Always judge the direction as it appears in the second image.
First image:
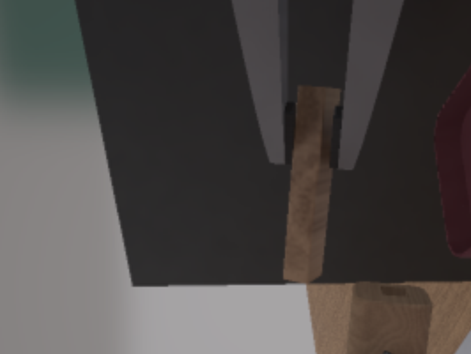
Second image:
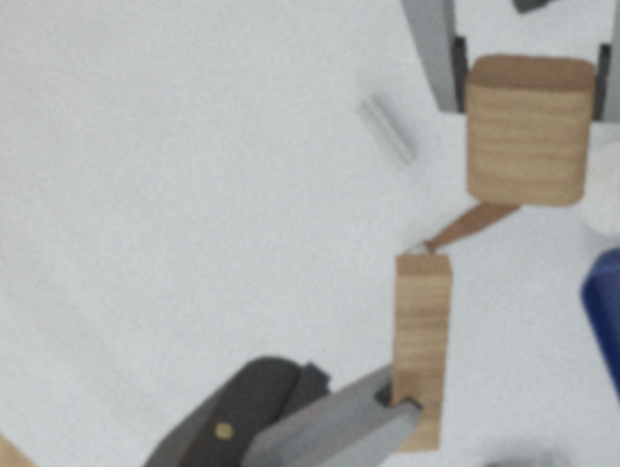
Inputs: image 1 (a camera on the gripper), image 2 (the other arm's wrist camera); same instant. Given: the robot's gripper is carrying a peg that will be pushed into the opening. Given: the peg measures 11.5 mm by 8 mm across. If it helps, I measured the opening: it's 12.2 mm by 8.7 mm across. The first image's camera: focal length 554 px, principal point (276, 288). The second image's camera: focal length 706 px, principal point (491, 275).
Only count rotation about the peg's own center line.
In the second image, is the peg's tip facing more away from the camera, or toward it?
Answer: Toward
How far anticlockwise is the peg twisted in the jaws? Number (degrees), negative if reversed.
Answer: +19
